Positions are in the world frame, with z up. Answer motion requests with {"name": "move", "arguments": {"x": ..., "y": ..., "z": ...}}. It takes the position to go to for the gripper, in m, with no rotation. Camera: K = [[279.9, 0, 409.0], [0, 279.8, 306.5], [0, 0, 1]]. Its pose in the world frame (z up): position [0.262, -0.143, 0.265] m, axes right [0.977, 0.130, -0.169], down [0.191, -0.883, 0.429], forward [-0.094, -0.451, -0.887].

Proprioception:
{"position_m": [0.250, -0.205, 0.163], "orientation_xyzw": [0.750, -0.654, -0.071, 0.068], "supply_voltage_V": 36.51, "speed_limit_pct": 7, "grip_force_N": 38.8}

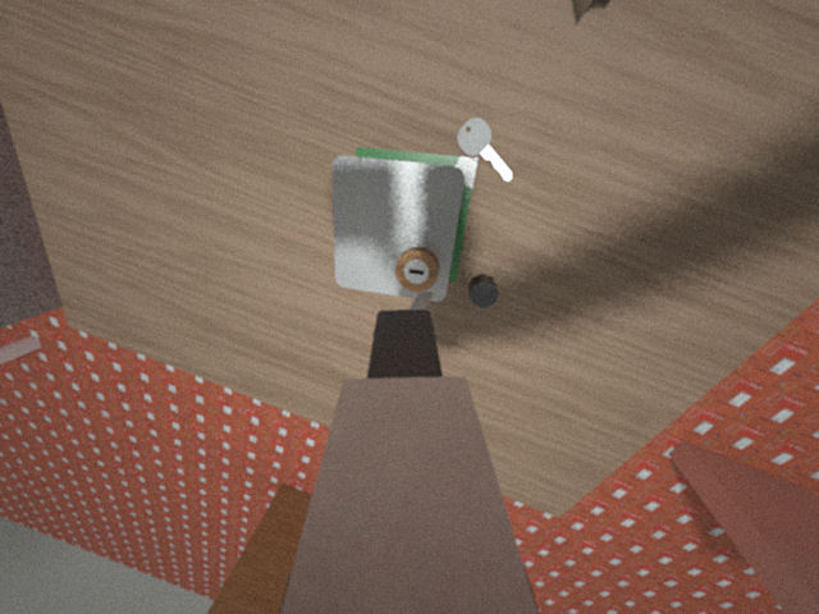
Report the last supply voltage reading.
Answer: 36.51 V
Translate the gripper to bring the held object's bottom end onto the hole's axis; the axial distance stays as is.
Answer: {"name": "move", "arguments": {"x": 0.241, "y": -0.198, "z": 0.163}}
